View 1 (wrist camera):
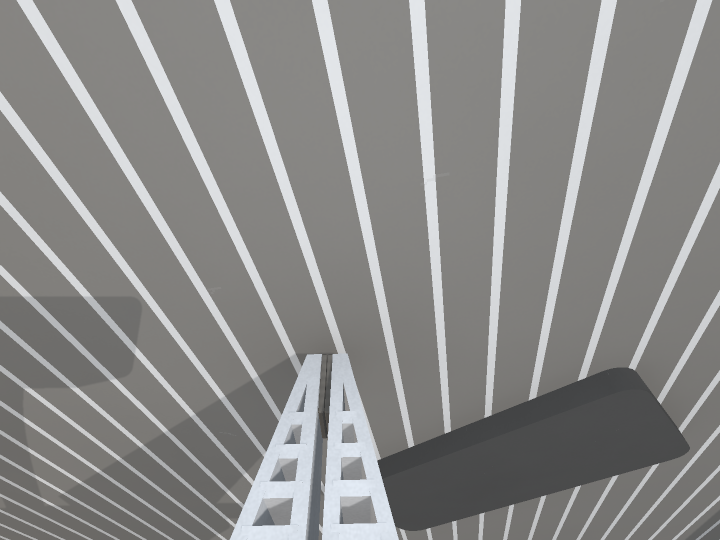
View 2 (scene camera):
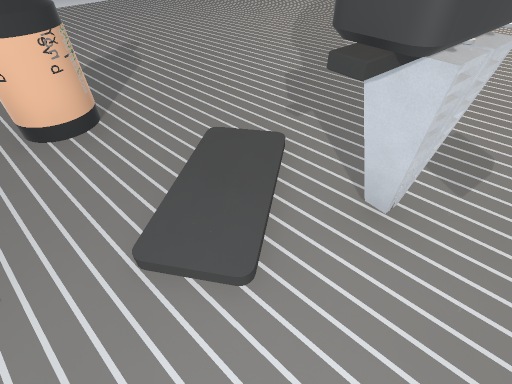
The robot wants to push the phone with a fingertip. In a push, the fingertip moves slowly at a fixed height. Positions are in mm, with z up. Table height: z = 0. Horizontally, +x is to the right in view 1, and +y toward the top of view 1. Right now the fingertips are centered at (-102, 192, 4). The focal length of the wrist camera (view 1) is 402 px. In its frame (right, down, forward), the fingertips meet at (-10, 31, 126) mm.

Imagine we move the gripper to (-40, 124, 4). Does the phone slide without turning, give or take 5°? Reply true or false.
true
